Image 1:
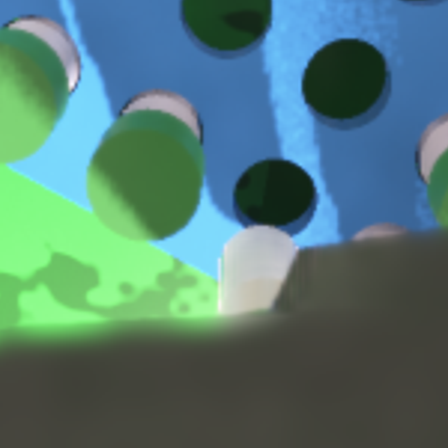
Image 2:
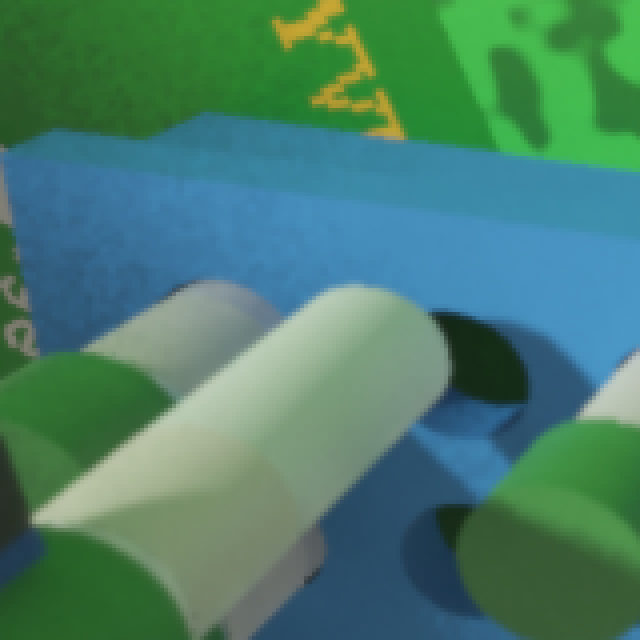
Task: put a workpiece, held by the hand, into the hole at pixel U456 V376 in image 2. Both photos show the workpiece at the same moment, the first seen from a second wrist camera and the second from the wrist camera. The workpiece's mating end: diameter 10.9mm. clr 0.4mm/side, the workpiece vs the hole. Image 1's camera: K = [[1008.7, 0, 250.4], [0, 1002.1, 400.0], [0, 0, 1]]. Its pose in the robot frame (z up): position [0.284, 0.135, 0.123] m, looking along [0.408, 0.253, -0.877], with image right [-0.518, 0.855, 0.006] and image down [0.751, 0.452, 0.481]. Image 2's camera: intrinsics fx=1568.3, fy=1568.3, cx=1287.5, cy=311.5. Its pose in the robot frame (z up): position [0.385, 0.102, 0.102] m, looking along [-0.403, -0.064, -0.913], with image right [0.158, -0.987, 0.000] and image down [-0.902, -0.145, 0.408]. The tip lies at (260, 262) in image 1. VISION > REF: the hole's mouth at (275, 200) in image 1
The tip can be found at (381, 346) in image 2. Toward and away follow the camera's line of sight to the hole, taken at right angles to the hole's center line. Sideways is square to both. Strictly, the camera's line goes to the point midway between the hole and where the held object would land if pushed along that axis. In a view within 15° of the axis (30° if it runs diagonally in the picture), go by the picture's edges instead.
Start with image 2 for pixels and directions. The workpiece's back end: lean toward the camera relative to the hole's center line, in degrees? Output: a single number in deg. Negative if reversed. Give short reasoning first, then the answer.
If it were straight, the workpiece would be seen about 39° from end-on
It's seen about 40° from end-on
Its back end leans 40 - 39 = 1° away from the camera, so its tip points toward the camera
So: -1

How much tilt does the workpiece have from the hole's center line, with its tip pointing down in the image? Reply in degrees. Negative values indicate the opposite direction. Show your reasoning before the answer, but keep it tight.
Tip at (381, 346)
30 mm back along its center line: (110, 585)
If it were straight, that would be at (105, 570)
The difference has a component of 15.4 px down in the image
At about 18.86 px/mm, that's 15.4 / 18.86 = 0.8 mm
Its back end leans asin(0.8 / 30) = 2° that way, so its tip points up in the image
So: -2

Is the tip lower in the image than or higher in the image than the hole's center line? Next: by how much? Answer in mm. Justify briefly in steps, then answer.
Tip at (381, 346), hole at (456, 376)
Gap along the axis ≈ 8.0 mm
Pushed straight in, it lands at (434, 303)
Its miss has a component of 70.0 px up in the image
Scale that way ≈ 13.23 px/mm
Offset = 70.0 / 13.23 = 5.3 mm
So: 5.3 mm higher
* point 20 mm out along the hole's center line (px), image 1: (279, 250)
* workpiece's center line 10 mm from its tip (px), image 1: (262, 288)
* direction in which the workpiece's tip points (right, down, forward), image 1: [-0.02, -0.45, 0.89]
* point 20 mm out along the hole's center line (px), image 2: (317, 504)
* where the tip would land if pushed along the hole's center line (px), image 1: (259, 242)
